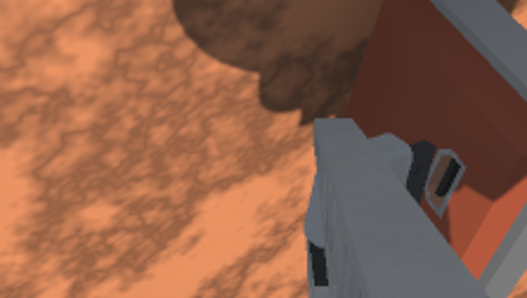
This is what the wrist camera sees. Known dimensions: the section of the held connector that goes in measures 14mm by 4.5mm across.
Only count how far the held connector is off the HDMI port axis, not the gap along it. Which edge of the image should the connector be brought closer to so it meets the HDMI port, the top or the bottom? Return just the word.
bottom
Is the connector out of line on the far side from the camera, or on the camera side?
On the camera side, 6.4 mm.
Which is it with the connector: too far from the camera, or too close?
Too close to the camera, 6.4 mm.
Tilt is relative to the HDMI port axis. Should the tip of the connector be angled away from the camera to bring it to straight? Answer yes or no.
no
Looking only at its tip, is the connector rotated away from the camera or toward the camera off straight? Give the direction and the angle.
Away from the camera, 15°
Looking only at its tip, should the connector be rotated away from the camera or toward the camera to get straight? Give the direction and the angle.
Toward the camera, 15°
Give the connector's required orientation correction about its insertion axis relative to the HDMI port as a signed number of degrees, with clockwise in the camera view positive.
16°
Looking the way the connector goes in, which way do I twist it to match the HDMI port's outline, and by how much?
Clockwise, 16°
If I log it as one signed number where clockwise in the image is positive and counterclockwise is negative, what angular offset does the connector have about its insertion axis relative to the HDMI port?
-16°
